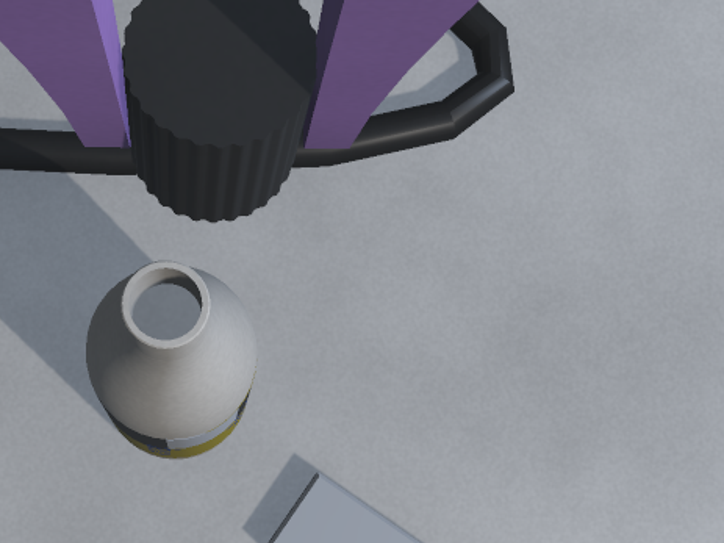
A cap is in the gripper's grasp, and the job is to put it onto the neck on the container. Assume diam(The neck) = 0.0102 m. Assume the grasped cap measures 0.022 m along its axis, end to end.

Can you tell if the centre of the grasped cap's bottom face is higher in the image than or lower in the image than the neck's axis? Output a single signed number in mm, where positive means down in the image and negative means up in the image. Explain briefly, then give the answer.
Bottom at [213, 142], neck at [165, 303]
Gap along the axis ≈ 23.2 mm
Pushed straight on, it lands at [211, 203]
Its miss has a component of 100.4 px up in the image
Scale that way ≈ 8.6 px/mm
Offset = 100.4 / 8.6 = 11.7 mm
So: -11.7

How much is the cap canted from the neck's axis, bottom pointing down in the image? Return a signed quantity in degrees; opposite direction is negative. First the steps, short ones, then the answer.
Bottom at [213, 142]
20 mm back along its center line: [219, 63]
If it were straight, that would be at [215, 70]
The difference has a component of 7.5 px up in the image
At about 11.51 px/mm, that's 7.5 / 11.51 = 0.7 mm
Its top leans asin(0.7 / 20) = 2° that way, so its bottom points down in the image
So: 2

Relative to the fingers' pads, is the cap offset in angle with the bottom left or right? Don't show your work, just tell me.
Left

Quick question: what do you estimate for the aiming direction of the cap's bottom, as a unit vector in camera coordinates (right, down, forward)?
[-0.04, 0.16, 0.99]
